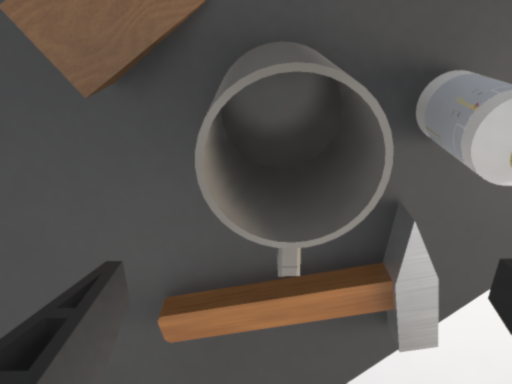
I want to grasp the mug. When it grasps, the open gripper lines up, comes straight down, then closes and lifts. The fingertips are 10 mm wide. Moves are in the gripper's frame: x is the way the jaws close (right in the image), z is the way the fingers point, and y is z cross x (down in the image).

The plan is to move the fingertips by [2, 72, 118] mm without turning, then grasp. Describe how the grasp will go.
It's held firmly, and lifts cleanly.

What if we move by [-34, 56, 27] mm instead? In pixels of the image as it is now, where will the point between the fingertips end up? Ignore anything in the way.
[186, 369]
